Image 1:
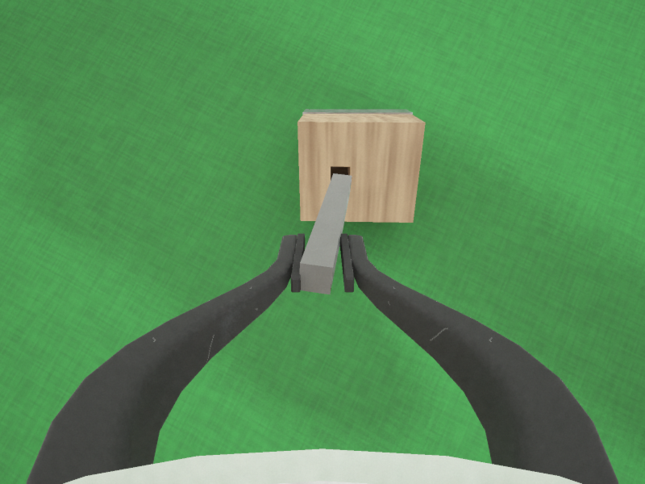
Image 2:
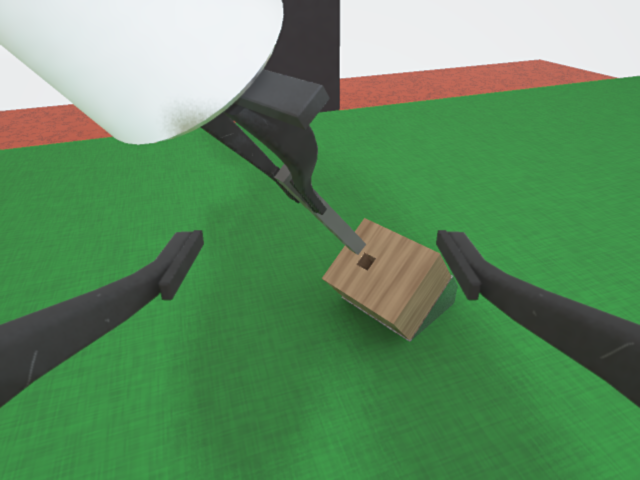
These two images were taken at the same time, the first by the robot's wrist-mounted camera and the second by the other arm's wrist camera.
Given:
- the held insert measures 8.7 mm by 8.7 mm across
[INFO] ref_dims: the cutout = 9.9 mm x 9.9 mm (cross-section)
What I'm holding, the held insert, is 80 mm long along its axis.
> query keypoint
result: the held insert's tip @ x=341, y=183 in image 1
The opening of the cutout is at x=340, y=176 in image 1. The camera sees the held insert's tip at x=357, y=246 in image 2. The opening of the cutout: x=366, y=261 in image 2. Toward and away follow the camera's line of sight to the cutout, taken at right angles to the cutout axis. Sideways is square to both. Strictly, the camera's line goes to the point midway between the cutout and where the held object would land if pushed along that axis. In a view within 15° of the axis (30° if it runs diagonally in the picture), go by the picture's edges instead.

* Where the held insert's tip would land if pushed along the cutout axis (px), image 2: x=368, y=259
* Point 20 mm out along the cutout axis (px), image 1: x=340, y=188
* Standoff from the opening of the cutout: 19.1 mm
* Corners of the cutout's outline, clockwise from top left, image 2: x=364, y=252, x=375, y=258, x=367, y=270, x=356, y=264
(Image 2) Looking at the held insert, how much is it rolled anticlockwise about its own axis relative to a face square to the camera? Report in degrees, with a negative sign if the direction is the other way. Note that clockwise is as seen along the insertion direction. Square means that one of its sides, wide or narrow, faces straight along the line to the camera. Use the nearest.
10
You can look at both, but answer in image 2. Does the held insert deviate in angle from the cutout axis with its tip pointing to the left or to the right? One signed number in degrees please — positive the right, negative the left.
3
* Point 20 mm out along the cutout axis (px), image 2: x=354, y=248
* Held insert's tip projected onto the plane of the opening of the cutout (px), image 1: x=341, y=172
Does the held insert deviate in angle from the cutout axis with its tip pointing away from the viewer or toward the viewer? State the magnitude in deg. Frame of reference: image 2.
5° toward
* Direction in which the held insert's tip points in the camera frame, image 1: [0.14, -0.46, 0.88]
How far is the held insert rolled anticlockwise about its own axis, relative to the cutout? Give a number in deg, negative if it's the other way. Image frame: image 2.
-5
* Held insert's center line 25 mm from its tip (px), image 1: x=336, y=203
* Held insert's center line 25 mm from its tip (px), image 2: x=338, y=227
